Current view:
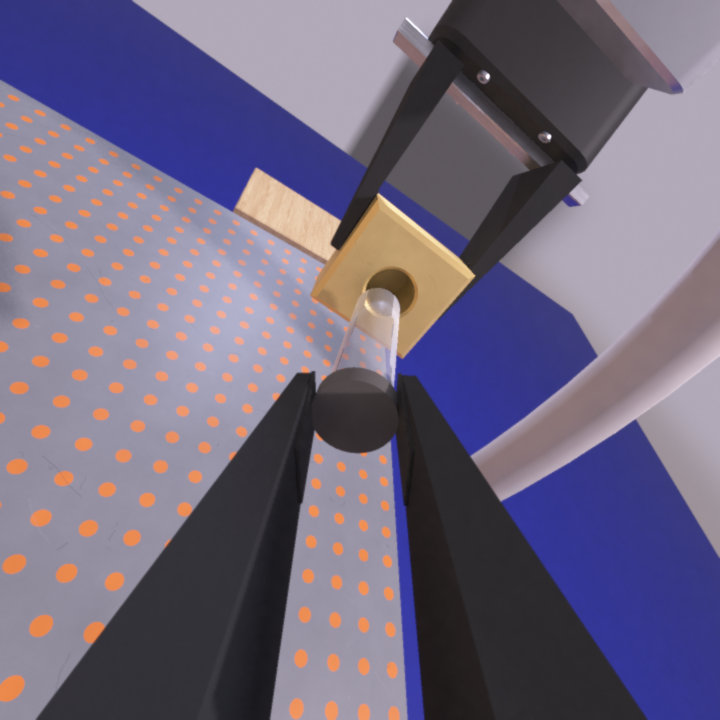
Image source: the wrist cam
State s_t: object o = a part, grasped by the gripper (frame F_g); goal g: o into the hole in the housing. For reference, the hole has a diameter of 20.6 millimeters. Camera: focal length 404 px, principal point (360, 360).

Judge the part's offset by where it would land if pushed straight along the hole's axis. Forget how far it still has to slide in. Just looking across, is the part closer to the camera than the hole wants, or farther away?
farther away

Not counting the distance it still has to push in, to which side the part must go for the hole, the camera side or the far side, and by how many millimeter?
To the camera side, 2 mm.

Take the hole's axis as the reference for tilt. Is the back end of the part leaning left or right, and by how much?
Left, 6°

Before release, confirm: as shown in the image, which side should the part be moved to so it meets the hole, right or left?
Right
